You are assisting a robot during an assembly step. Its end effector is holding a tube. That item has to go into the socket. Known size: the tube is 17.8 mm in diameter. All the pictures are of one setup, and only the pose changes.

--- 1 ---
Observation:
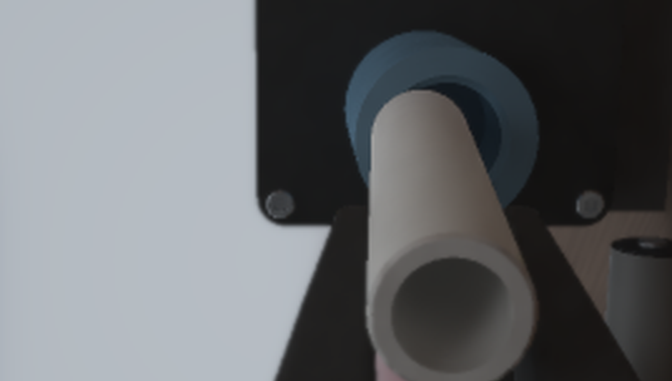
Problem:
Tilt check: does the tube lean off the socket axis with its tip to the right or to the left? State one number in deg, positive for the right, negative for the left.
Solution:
3.5
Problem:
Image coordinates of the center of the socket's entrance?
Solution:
(446, 139)
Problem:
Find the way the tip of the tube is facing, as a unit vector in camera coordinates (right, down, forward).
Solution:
[0.06, -0.27, 0.96]

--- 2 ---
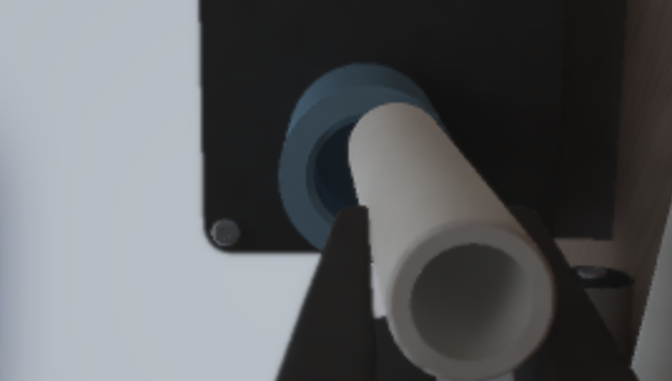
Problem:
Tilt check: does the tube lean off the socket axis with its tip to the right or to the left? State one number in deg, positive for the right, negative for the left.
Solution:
-1.8
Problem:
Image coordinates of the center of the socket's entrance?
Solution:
(368, 176)
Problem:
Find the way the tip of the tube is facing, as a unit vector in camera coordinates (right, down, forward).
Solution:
[0.00, -0.24, 0.97]

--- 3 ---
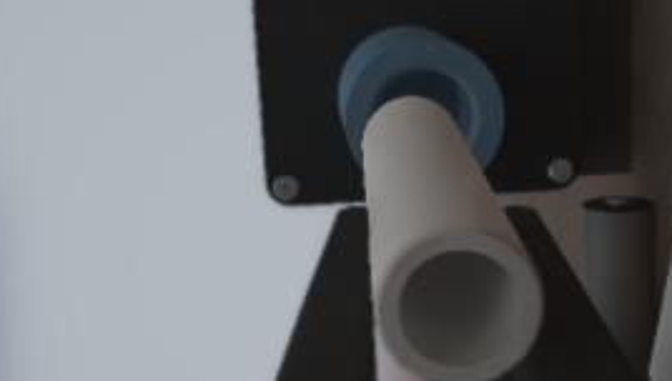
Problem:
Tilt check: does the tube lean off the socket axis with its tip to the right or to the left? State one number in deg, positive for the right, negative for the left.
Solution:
2.2
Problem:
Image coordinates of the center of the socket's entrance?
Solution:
(424, 119)
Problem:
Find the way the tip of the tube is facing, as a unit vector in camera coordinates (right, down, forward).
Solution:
[0.04, -0.26, 0.97]

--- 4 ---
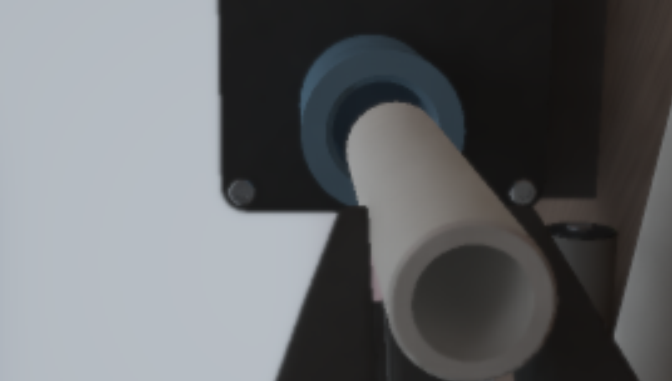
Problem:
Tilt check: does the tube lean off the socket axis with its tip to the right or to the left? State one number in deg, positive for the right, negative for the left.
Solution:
-0.1
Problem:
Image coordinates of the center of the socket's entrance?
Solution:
(382, 132)
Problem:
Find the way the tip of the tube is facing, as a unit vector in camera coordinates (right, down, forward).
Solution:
[0.00, -0.24, 0.97]

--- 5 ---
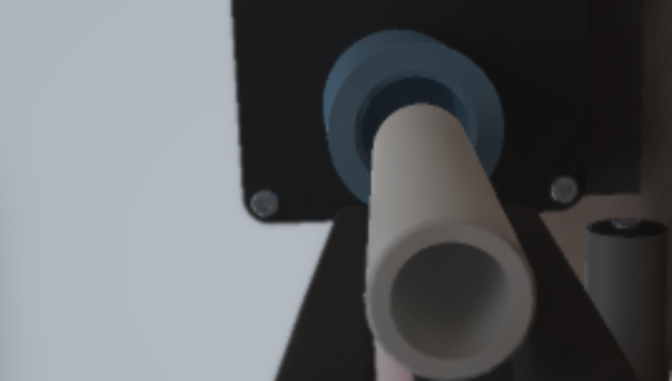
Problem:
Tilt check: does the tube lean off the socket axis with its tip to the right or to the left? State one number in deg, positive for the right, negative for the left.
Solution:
3.7
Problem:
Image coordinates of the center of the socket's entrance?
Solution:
(415, 131)
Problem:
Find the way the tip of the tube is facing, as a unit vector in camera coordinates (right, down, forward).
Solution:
[0.06, -0.23, 0.97]

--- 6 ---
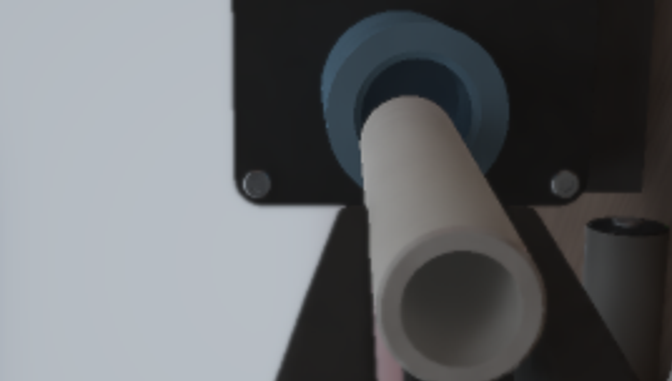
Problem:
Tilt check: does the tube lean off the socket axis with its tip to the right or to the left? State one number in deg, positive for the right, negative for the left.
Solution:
1.8
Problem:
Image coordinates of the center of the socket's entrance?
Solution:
(417, 115)
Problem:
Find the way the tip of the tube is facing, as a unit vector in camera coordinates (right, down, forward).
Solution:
[0.03, -0.26, 0.97]

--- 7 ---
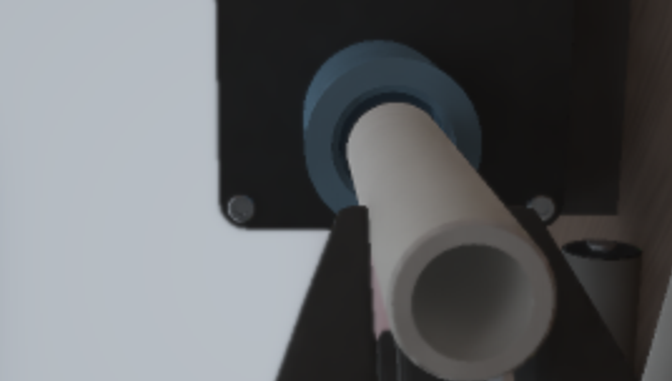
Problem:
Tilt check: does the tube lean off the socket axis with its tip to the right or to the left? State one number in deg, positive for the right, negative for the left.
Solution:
-0.1
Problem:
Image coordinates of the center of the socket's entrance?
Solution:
(393, 147)
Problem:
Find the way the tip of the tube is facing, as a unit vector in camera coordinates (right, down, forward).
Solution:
[0.00, -0.24, 0.97]

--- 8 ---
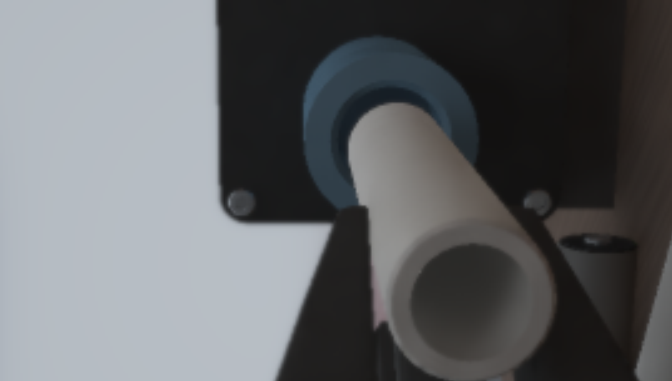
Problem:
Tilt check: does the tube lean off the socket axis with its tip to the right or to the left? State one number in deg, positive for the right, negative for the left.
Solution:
0.0
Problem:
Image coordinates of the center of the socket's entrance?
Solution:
(391, 140)
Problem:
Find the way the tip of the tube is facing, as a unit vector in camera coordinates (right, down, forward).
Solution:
[0.00, -0.24, 0.97]
